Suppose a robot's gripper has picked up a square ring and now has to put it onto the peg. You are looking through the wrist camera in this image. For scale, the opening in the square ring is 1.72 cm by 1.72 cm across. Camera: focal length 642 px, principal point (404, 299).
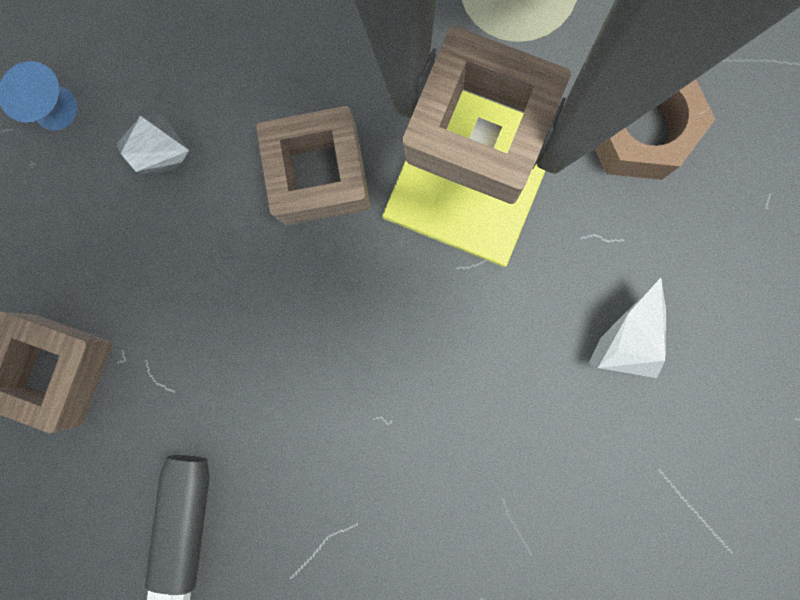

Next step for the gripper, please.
It's lined up and straight, so slide it straight on.
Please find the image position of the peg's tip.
(485, 133)
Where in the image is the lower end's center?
(481, 130)
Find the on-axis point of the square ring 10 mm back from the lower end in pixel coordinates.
(484, 117)
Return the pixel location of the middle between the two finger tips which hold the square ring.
(480, 131)
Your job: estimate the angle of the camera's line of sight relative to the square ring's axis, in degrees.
19
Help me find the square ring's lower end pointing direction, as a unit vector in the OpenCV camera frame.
[0.05, 0.07, 1.00]
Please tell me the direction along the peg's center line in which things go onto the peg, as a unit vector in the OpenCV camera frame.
[0.05, 0.07, 1.00]
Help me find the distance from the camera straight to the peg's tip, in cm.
17.7 cm
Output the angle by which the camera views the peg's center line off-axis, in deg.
19
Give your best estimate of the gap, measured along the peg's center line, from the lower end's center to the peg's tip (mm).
2.4
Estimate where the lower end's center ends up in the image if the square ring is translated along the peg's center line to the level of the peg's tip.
(480, 133)
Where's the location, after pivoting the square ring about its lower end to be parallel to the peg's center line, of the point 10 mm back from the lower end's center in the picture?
(484, 117)
